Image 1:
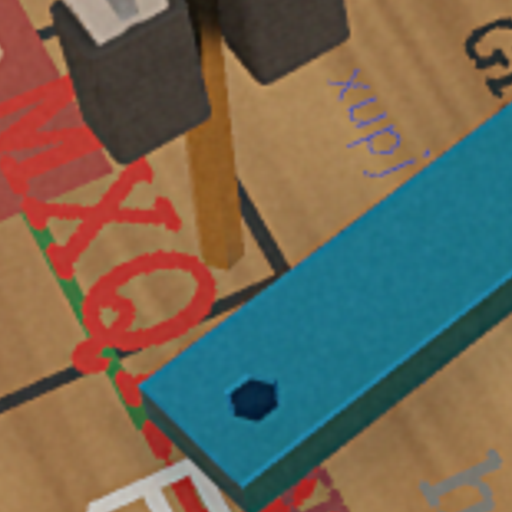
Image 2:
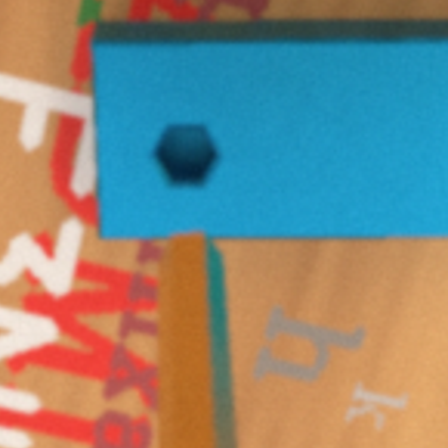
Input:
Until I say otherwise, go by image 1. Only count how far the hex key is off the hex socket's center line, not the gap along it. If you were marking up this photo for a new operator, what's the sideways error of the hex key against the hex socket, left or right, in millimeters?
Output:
Right, 0.6 mm

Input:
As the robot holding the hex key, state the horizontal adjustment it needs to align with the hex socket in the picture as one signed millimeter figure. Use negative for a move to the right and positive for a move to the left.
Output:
+0.6 mm

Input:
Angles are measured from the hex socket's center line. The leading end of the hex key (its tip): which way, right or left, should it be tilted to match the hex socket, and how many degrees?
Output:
Right, 4°

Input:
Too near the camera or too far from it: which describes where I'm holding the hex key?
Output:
Too far from it.

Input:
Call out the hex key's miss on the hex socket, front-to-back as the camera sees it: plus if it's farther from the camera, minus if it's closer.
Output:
+1.1 mm

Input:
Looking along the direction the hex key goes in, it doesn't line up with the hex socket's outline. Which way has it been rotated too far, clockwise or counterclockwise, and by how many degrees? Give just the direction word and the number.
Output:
counterclockwise 6

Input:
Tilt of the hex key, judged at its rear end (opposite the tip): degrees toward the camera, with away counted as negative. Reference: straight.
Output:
3°

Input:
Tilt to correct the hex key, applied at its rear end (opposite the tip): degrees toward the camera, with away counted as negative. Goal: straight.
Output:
-3°
